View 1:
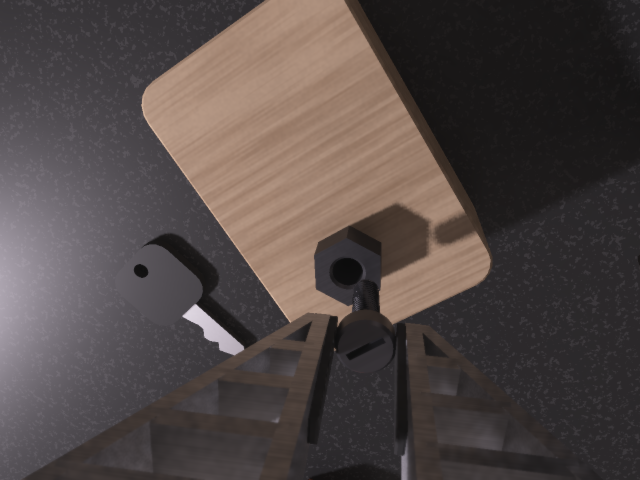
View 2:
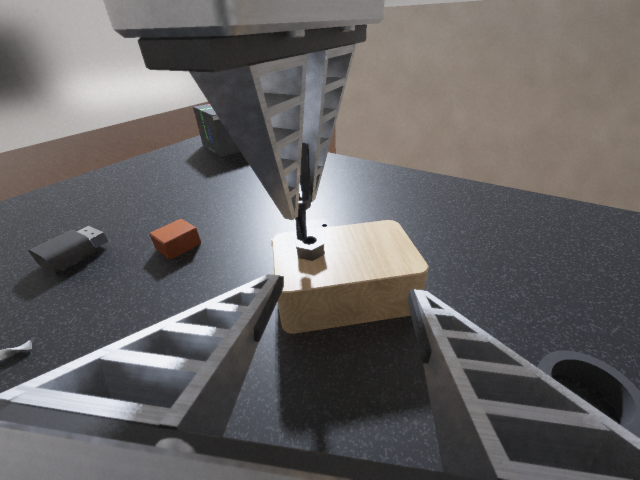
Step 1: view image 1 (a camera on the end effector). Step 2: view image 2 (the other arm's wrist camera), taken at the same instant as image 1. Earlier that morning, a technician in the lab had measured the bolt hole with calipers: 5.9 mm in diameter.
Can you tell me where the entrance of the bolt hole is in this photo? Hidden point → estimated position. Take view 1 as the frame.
[347, 273]
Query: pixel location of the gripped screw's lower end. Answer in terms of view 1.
[366, 290]
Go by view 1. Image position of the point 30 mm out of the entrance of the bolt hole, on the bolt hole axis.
[330, 362]
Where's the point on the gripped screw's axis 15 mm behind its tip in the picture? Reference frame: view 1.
[365, 329]
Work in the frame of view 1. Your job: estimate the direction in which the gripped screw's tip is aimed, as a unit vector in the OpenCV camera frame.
[0.08, -0.34, 0.94]
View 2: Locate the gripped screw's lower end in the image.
[301, 237]
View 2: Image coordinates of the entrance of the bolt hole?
[309, 240]
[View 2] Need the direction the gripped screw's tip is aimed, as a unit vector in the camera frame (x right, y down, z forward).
[0.02, 0.78, 0.62]
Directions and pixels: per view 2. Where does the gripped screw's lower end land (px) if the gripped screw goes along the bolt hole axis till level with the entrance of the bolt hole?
[302, 244]
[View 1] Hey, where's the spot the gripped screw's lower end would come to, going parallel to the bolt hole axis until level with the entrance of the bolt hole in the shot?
[367, 282]
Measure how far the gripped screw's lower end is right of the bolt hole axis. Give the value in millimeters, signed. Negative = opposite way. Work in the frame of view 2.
-3.4
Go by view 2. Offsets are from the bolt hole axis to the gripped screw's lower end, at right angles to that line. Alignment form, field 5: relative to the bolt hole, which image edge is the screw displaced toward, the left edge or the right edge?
Left edge
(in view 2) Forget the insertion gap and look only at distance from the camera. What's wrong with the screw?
Too close to the camera.
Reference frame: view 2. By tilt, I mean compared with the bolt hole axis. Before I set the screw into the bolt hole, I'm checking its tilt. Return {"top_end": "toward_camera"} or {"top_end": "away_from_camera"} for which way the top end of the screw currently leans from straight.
{"top_end": "toward_camera"}
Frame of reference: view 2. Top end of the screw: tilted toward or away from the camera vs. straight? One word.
toward
